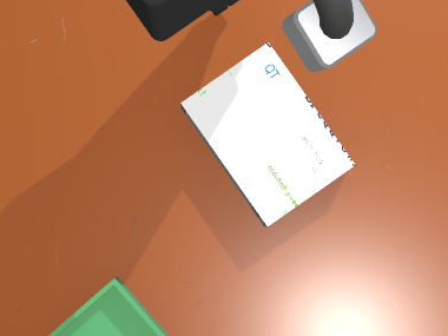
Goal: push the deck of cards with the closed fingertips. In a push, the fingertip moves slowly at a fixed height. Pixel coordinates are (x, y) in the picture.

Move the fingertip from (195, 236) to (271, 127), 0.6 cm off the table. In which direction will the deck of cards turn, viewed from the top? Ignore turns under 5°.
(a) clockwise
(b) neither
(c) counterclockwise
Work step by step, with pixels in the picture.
In the picture, it goes mostly up.
The center of mass is at (266, 136).
The push's line passes through the center of mass.
Pushing up, through the center of mass, slides it with almost no turn.
Answer: b
